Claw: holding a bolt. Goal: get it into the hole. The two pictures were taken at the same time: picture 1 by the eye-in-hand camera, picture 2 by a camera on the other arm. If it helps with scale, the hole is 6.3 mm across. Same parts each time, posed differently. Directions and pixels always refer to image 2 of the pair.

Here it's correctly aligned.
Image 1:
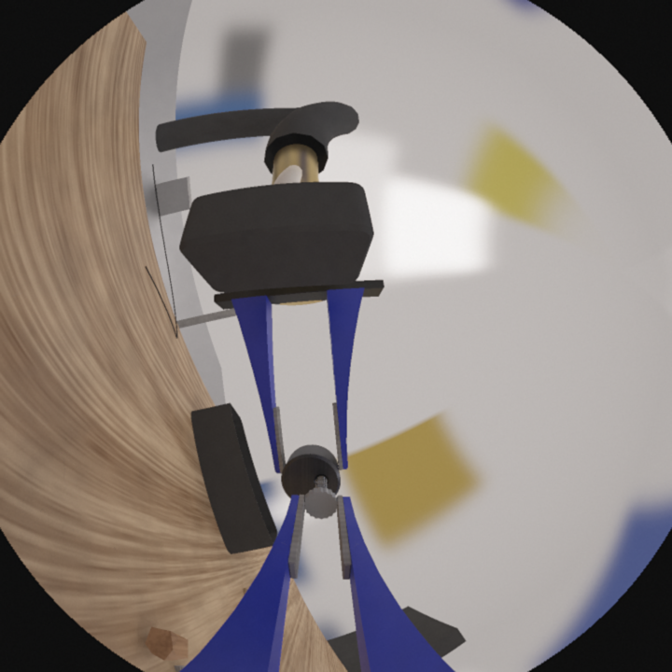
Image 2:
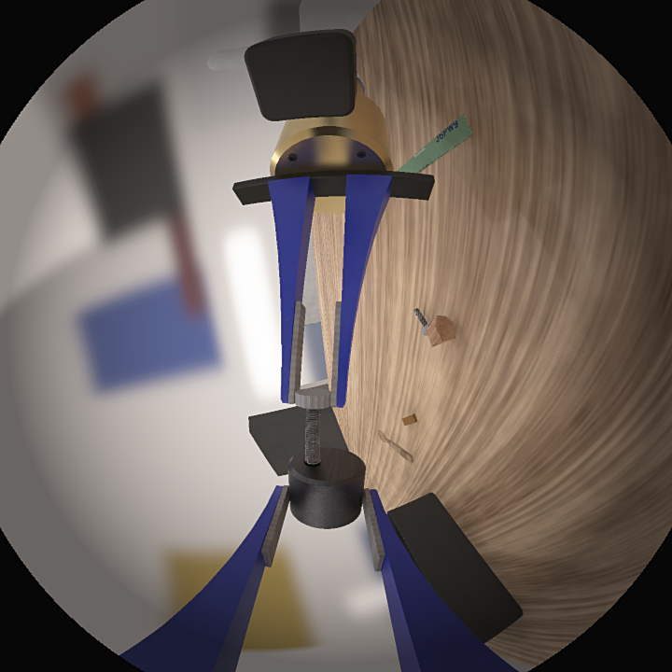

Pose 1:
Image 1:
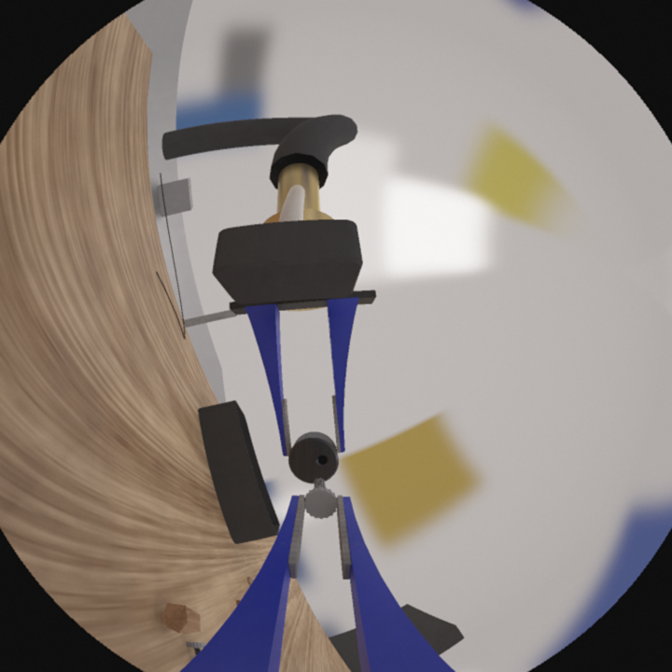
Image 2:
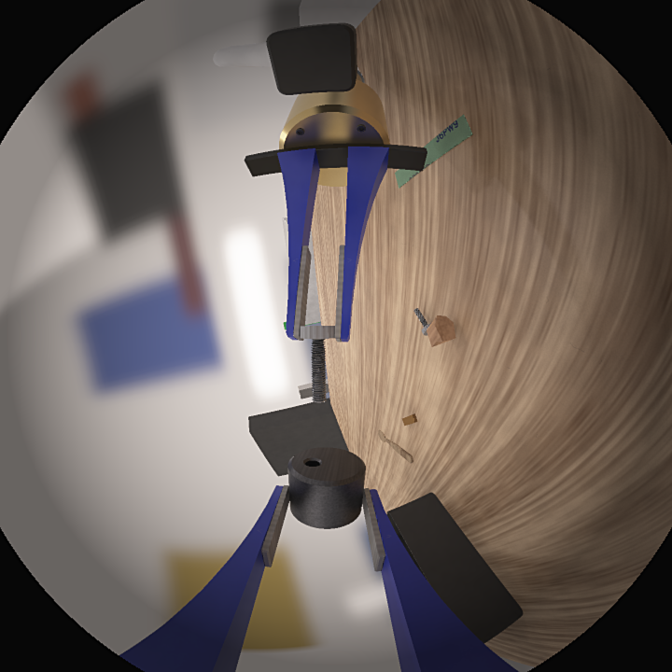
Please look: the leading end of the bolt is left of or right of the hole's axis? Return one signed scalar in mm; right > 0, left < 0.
2

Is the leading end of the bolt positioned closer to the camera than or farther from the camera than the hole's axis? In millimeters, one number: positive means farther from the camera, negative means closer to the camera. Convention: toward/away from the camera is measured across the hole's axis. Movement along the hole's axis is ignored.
5

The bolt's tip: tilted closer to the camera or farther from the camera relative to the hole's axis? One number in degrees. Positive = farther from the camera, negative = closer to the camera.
2.4
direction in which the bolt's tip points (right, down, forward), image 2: [0.01, 1.00, 0.03]
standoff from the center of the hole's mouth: 26 mm

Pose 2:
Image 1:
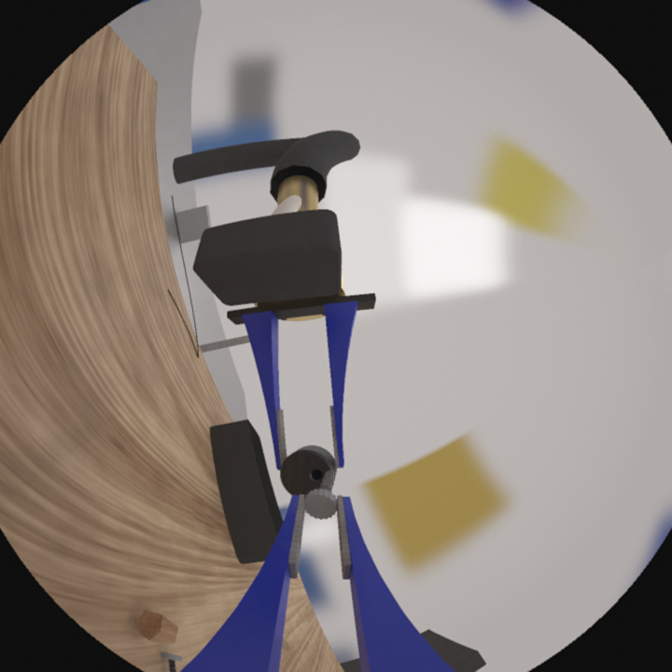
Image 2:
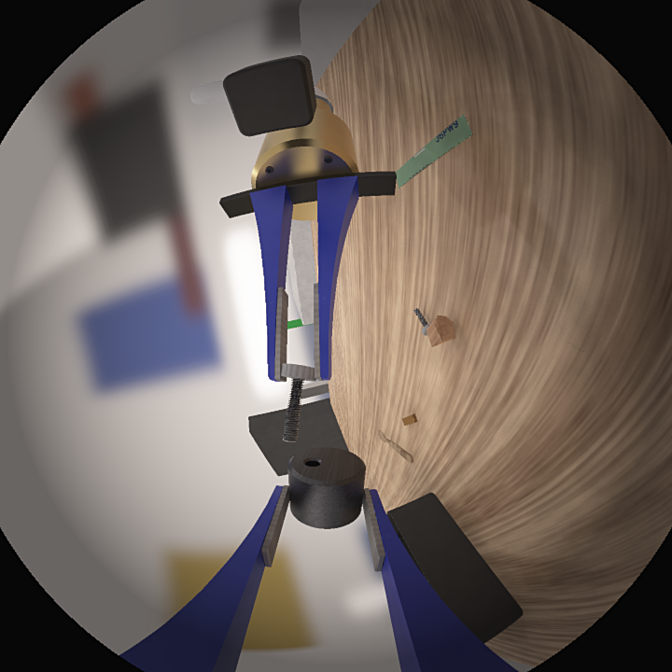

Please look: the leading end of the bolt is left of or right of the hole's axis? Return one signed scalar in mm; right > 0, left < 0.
-9

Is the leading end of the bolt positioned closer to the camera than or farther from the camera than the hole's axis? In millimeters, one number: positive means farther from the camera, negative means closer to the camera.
-1

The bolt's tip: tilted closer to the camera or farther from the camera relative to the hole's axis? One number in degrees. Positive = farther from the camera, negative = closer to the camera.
-13.3
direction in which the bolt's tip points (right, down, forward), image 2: [-0.13, 0.96, -0.26]
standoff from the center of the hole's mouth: 11 mm

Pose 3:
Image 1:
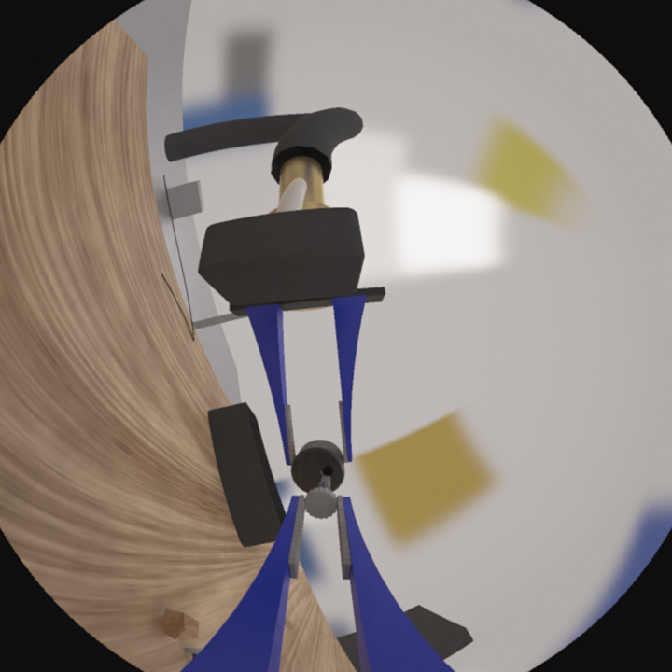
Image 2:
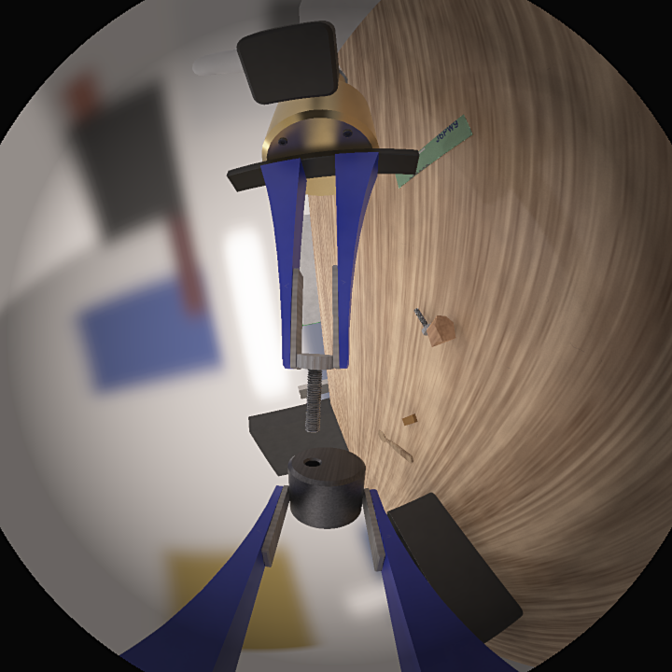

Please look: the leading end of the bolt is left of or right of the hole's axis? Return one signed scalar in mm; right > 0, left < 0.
0

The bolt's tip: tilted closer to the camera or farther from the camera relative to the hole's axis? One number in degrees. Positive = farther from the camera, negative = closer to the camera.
0.2
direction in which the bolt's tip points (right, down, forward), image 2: [-0.06, 1.00, -0.01]
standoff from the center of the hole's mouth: 15 mm

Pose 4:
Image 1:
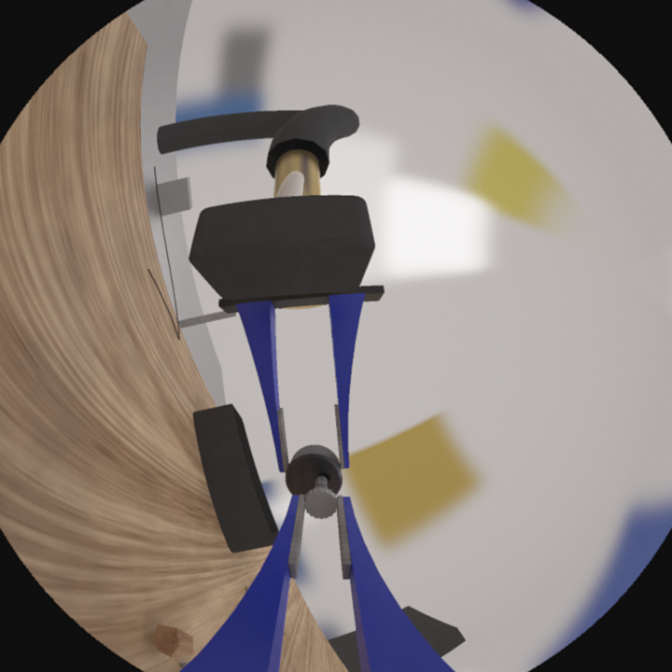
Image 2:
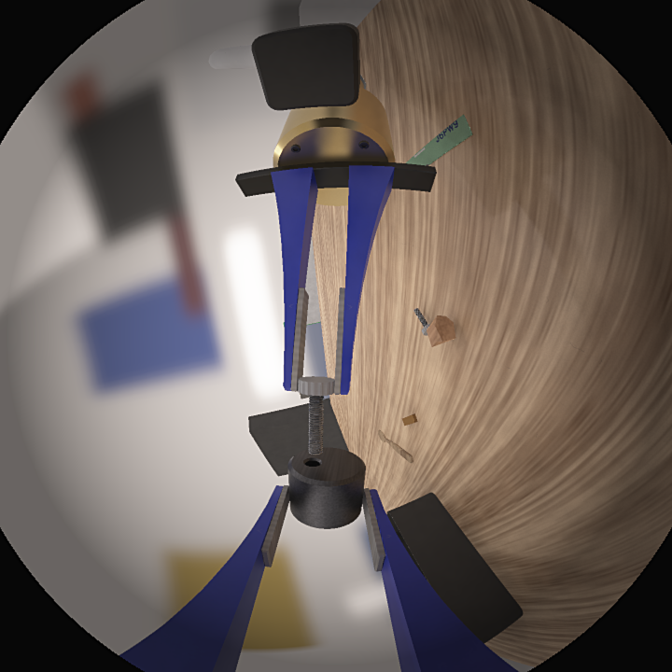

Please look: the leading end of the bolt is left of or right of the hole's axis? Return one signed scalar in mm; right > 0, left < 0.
1

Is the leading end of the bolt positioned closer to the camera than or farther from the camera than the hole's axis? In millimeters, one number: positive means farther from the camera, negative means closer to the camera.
-1

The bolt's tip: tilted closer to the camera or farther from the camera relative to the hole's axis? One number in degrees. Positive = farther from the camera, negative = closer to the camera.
0.0
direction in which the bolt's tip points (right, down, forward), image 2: [-0.03, 1.00, -0.01]
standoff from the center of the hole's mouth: 6 mm

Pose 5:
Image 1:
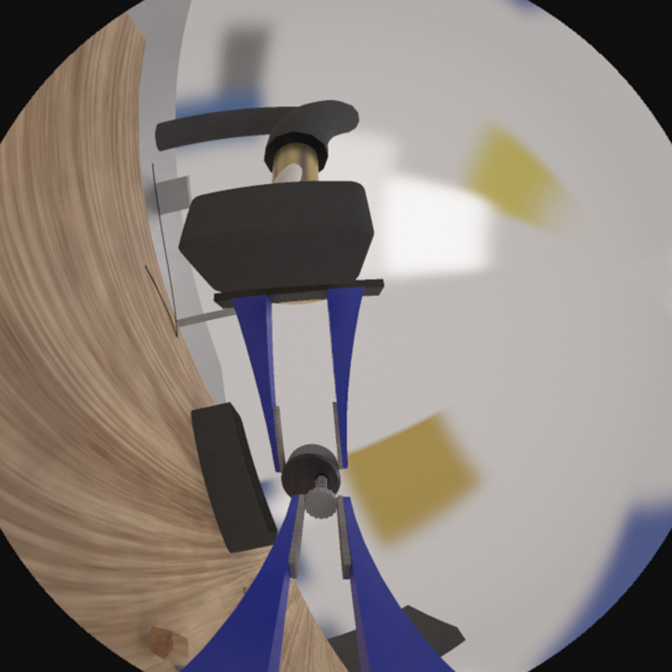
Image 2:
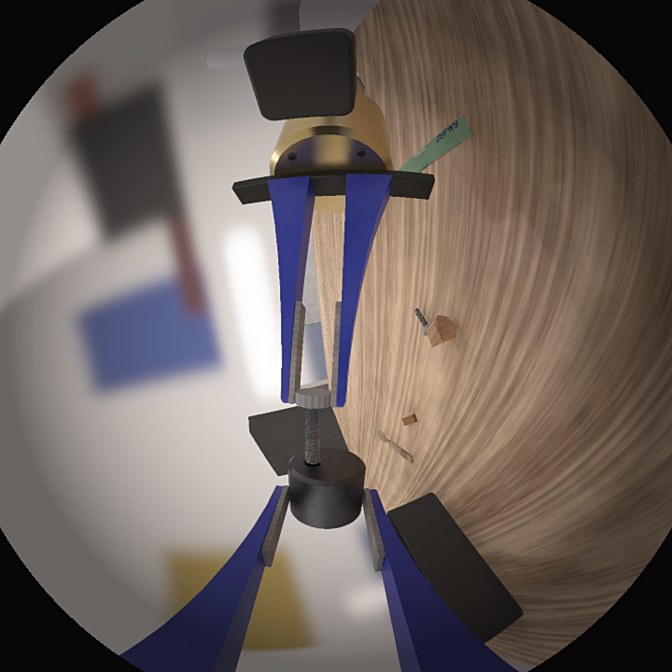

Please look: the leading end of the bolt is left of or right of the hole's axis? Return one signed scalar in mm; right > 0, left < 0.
0

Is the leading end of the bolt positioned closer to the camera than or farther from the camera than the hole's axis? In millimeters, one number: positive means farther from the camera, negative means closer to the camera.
0

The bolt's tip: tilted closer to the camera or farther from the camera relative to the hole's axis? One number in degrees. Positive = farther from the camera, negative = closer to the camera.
-0.3
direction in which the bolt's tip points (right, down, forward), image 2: [-0.04, 1.00, -0.02]
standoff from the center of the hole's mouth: 1 mm
